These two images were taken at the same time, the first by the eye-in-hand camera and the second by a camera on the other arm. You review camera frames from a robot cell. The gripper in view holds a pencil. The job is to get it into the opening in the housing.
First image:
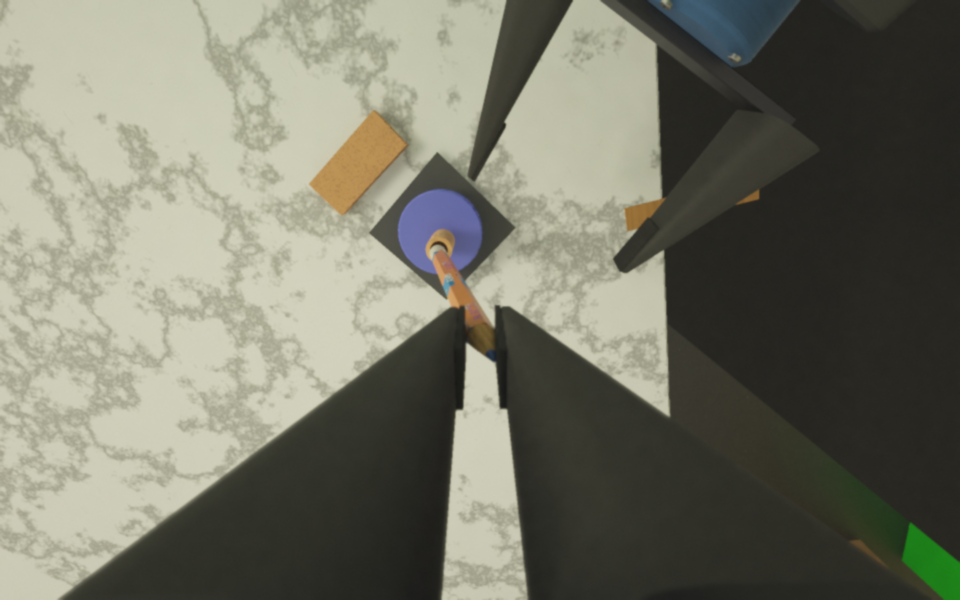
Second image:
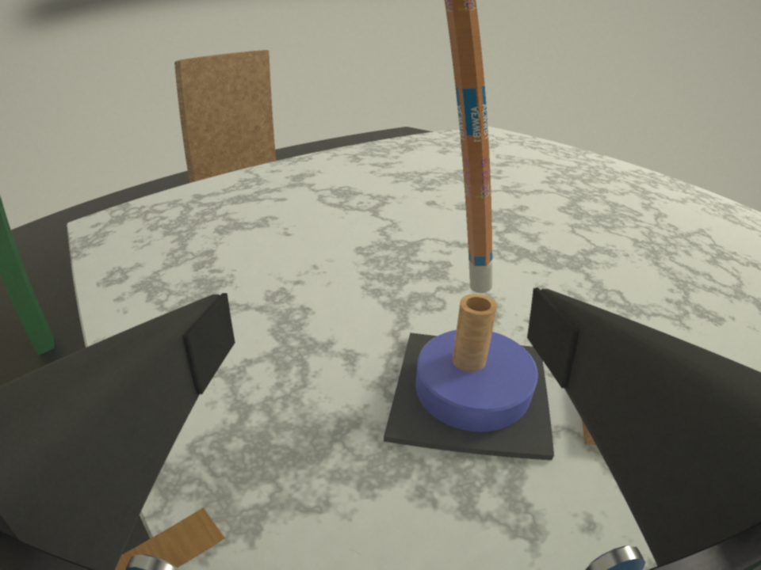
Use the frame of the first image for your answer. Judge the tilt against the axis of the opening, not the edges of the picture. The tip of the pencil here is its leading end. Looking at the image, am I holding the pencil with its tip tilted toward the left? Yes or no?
Yes
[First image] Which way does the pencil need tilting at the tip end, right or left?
Right
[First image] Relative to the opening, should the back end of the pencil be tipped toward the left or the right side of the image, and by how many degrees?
Toward the left side, 11 degrees
